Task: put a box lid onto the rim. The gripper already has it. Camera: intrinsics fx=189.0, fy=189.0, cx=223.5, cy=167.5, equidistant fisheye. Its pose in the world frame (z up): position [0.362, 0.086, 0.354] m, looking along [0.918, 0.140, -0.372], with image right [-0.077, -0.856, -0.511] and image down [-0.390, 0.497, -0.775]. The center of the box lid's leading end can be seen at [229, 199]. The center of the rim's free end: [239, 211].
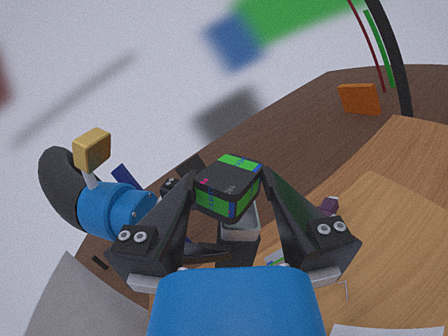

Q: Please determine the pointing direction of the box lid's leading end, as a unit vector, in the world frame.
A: [0.13, 0.52, -0.84]
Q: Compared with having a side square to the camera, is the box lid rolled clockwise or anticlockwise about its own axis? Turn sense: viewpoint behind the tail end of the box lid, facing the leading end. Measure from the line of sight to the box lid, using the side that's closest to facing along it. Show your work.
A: Across its leading end, its midline runs from [211, 192] to [249, 207]
Square to the camera, that would run from [208, 198] to [251, 200]
So it's rolled about 28° clockwise
So: Clockwise
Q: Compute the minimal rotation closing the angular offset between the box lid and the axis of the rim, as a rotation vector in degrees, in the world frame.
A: [3, 2, 2]
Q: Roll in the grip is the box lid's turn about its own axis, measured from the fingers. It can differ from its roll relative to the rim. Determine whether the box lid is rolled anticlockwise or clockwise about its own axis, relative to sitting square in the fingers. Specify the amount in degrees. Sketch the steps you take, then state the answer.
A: Across its leading end, its midline runs from [211, 192] to [249, 207]
Square in the fingers, that would run from [207, 198] to [251, 199]
So it's rolled about 31° clockwise
So: Clockwise, 31°
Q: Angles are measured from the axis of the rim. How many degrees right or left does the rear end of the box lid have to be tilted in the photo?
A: 2° right.
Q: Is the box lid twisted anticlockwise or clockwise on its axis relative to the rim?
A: Clockwise
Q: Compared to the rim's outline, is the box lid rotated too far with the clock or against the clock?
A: with
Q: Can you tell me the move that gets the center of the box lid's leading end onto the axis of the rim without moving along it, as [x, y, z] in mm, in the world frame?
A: [-0.6, -8.1, -5.6]
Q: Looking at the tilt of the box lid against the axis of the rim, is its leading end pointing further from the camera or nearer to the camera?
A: Further
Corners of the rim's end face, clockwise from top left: [222, 194], [254, 196], [261, 230], [221, 229]
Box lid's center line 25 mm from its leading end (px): [231, 174]
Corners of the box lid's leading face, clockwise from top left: [193, 208], [226, 178], [261, 190], [233, 227]
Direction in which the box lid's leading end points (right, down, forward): [-0.03, 0.86, 0.50]
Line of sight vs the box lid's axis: 50°
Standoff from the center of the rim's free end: 12.6 mm
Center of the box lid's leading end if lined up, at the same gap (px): [241, 199]
